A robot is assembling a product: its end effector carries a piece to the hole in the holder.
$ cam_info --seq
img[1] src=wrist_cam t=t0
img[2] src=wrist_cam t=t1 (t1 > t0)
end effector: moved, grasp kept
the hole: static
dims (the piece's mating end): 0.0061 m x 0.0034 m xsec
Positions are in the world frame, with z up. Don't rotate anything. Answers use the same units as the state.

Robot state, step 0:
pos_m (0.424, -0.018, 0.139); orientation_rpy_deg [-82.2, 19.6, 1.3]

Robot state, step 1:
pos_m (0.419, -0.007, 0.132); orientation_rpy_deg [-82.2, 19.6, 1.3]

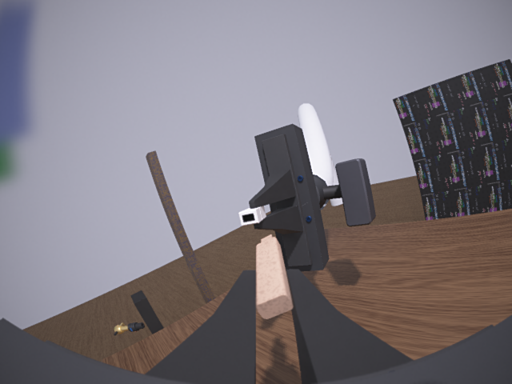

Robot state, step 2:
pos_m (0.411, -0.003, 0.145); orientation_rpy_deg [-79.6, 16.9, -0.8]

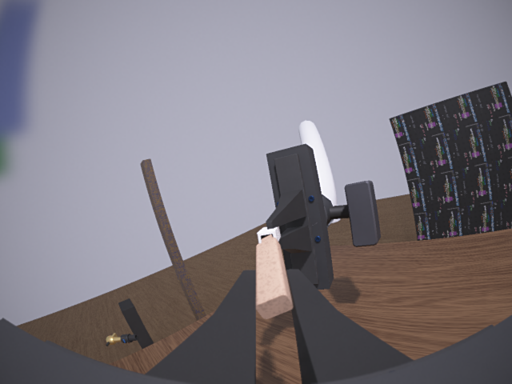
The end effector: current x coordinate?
0.411 m
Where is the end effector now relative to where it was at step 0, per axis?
(-0.013, 0.015, 0.006)
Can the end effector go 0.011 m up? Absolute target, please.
(0.411, -0.003, 0.156)
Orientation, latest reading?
[-79.6, 16.9, -0.8]
